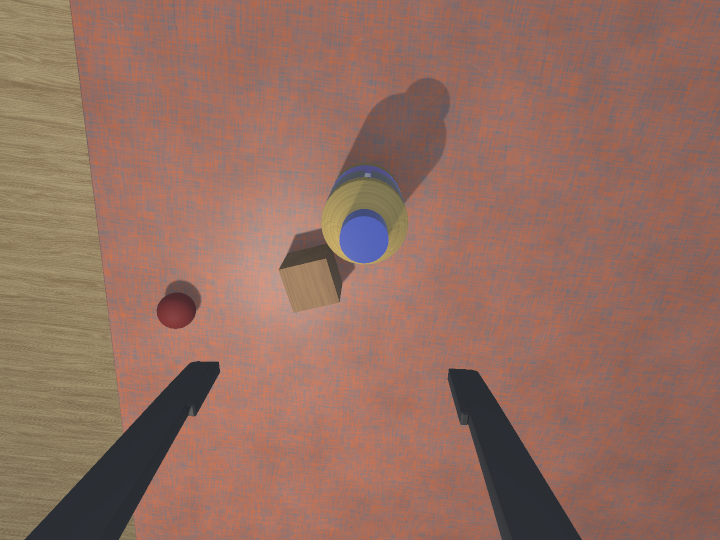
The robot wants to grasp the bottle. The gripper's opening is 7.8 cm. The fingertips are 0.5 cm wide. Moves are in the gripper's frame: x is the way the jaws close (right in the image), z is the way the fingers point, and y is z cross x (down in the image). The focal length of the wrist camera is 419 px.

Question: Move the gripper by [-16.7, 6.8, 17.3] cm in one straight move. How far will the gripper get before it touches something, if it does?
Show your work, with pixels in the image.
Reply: Path of the gripper's tip: [333, 369] to [140, 305]
Height above the table: 22.0 cm to 4.7 cm
Nothing is in the way.
Answer: All the way

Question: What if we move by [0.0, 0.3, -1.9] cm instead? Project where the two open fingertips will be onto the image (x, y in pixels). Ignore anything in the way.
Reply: [199, 411] and [457, 419]

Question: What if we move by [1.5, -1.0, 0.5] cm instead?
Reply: [264, 334] and [492, 340]

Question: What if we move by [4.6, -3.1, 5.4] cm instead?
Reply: [360, 236] and [541, 240]

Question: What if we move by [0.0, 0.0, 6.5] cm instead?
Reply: [264, 288] and [424, 292]

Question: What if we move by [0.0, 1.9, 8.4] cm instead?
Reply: [274, 304] and [417, 308]

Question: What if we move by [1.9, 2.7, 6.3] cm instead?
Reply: [304, 339] and [459, 344]

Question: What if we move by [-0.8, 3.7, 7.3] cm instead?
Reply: [257, 345] and [402, 349]

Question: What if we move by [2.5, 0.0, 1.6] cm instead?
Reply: [300, 344] and [508, 350]
